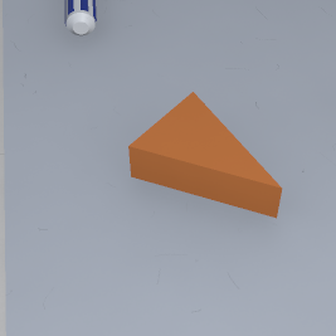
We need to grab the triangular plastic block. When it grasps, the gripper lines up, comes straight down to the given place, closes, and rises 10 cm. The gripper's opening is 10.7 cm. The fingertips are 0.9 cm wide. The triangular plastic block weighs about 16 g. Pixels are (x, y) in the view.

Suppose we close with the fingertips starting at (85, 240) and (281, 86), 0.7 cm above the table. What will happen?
It's held firmly, and lifts cleanly.
